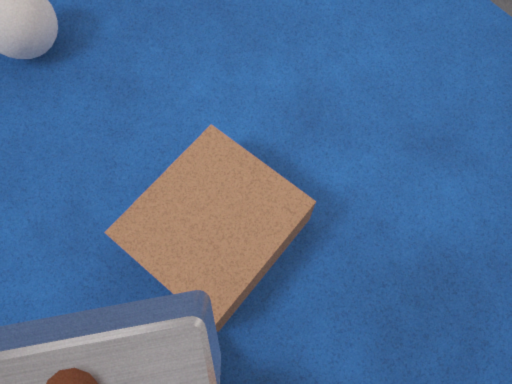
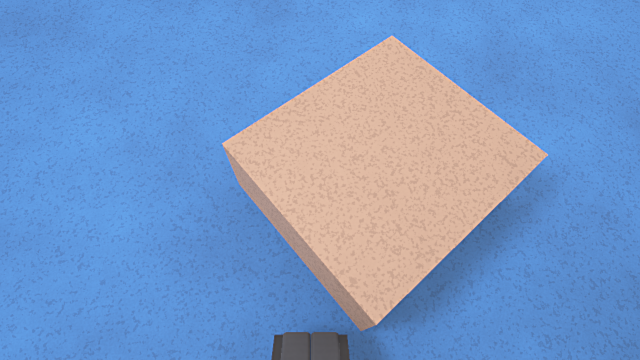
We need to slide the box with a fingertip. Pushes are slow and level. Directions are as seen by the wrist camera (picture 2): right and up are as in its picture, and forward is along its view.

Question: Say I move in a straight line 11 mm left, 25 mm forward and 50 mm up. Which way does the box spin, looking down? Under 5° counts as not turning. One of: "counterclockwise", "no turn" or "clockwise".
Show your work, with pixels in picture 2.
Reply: The push goes from [310, 345] to [288, 210].
In picture 2, it goes mostly up.
The center of mass is at [377, 170]. Projected to the push's height, it's at [374, 179].
The push's line passes left of the center of mass.
Pushing up, left of the center of mass, turns it clockwise.
Answer: clockwise
